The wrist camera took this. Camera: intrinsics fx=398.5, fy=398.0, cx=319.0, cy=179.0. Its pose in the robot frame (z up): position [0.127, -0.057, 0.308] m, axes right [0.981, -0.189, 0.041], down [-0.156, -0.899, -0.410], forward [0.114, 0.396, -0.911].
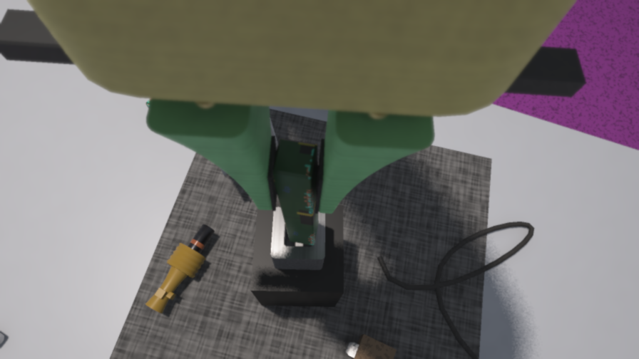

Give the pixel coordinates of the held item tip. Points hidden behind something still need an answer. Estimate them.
x=304, y=231

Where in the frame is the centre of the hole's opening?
x=298, y=232

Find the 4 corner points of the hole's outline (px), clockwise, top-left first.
x=285, y=219, x=312, y=219, x=312, y=246, x=284, y=245

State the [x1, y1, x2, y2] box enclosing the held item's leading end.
[291, 219, 317, 244]

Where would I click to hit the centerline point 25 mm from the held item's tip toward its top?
x=302, y=216

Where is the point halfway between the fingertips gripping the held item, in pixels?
x=296, y=194

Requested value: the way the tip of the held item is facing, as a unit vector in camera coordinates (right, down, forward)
[0.00, 0.41, 0.91]

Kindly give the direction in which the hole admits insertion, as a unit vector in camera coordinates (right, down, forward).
[-0.04, 0.41, 0.91]

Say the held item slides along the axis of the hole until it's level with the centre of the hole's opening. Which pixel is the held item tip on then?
x=304, y=232

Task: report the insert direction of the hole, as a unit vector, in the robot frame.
[0.00, 0.00, -1.00]

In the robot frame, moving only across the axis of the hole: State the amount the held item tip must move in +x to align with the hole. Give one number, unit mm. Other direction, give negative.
-2.9

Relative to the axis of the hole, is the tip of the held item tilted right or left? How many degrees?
2° right

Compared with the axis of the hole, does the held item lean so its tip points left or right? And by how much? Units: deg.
2° right

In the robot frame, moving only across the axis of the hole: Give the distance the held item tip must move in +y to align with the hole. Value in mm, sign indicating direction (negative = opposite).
0.4

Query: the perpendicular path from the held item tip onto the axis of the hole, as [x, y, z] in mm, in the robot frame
[-2.9, 0.4, 0.0]

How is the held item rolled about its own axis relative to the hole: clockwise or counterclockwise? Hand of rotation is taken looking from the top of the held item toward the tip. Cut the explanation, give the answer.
Clockwise

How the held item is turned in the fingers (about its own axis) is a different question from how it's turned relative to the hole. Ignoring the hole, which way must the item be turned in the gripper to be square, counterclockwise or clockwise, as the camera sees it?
It must be turned counterclockwise in the gripper.

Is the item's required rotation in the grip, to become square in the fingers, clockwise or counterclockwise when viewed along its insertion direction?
Counterclockwise
